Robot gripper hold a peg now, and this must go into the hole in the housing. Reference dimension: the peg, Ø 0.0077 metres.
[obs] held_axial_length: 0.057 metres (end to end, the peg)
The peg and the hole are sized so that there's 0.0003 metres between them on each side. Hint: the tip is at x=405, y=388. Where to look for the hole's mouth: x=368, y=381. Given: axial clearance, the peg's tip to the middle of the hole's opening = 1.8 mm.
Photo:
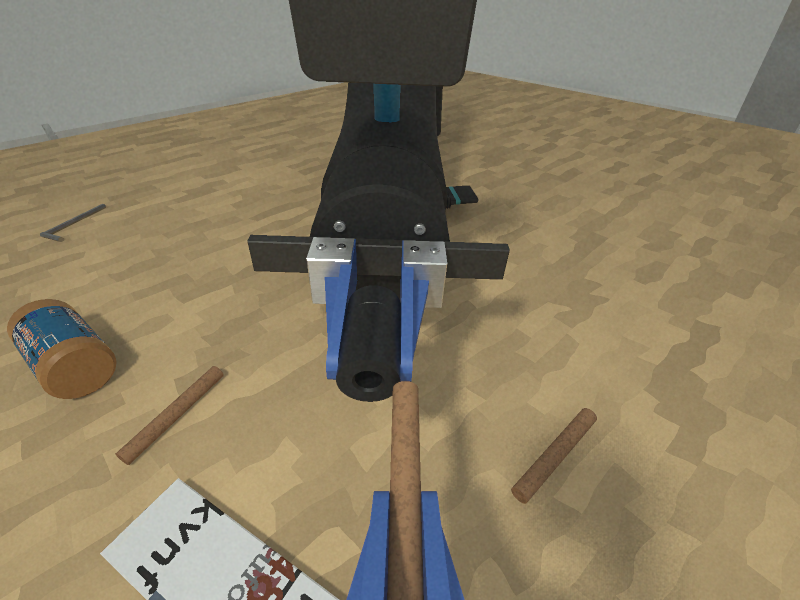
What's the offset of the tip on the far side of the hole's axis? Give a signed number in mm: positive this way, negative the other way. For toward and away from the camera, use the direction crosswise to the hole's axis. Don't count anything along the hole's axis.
0.5

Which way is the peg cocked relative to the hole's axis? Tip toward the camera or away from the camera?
toward

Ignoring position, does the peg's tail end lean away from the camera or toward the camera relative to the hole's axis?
away
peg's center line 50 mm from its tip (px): x=405, y=583
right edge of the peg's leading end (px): x=418, y=389
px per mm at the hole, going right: 3.3
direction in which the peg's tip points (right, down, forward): [0.01, -0.67, 0.74]
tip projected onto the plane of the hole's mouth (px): x=405, y=384
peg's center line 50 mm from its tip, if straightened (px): x=405, y=579
